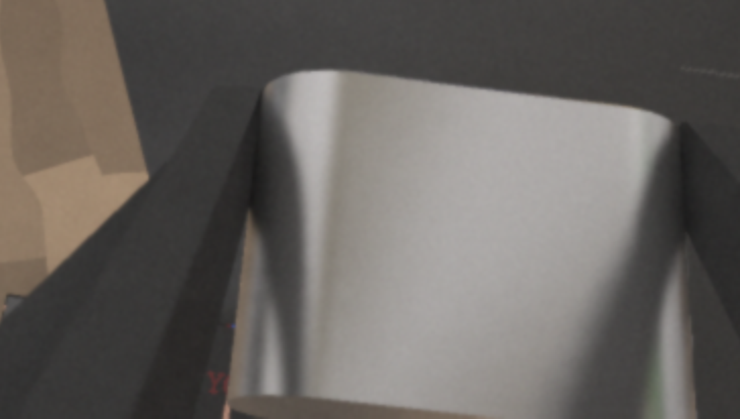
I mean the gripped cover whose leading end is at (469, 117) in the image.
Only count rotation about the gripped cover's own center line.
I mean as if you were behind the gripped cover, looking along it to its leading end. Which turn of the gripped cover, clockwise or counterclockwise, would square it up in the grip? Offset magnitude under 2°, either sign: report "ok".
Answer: Counterclockwise
